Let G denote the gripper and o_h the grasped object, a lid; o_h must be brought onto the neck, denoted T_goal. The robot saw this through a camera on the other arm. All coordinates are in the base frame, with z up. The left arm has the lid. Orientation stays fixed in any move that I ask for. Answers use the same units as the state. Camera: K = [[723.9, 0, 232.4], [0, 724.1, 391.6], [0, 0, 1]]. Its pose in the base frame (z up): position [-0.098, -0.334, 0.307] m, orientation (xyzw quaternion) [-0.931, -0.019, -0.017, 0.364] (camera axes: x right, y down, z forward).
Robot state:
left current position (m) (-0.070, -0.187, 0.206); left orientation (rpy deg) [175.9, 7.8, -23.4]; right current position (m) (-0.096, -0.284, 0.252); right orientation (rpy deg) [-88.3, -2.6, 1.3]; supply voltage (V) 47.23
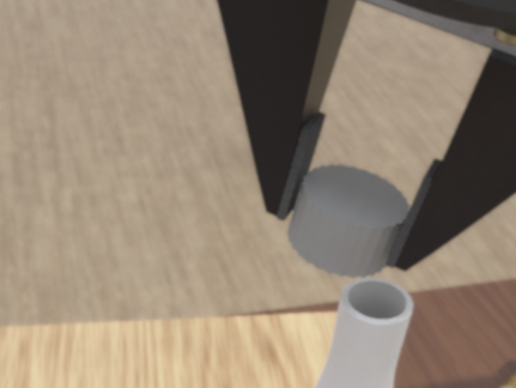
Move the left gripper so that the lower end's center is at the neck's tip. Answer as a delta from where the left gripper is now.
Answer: (0.013, 0.000, -0.017)
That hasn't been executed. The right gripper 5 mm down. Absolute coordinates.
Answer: (-0.096, -0.284, 0.247)
